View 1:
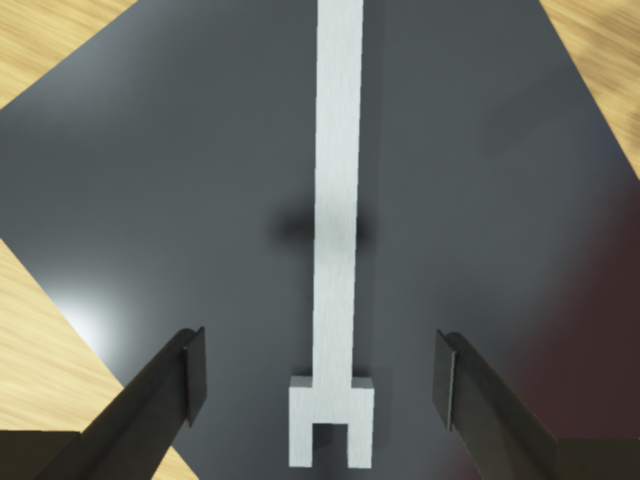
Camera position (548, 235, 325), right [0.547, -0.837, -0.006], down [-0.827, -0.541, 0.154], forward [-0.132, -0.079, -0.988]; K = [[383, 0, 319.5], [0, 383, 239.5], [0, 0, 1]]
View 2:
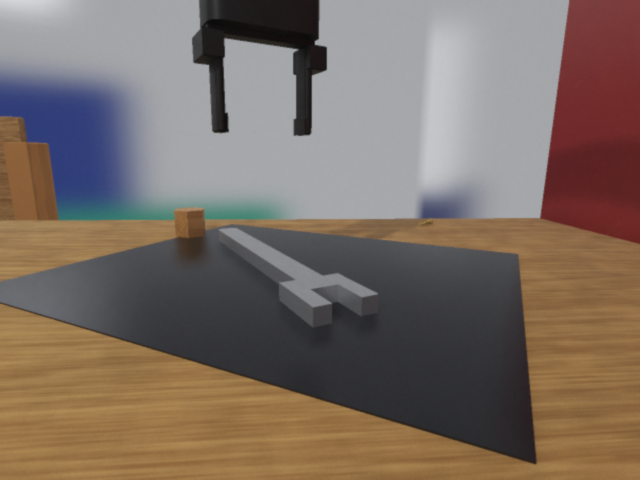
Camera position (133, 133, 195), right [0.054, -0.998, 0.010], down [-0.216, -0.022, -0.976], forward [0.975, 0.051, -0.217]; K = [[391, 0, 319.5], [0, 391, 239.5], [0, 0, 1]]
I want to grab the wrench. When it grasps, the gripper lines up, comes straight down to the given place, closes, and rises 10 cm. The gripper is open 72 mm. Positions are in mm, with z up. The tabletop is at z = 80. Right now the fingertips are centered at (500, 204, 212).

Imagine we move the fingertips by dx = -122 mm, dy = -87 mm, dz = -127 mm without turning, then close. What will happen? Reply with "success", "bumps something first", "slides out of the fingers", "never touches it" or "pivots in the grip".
never touches it

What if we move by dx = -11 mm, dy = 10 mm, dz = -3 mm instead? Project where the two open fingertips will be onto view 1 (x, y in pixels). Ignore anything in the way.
(163, 368) and (385, 371)

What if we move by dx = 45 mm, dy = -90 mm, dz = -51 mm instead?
(462, 334) and (622, 337)

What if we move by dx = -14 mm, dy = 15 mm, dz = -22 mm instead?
(169, 342) and (361, 344)
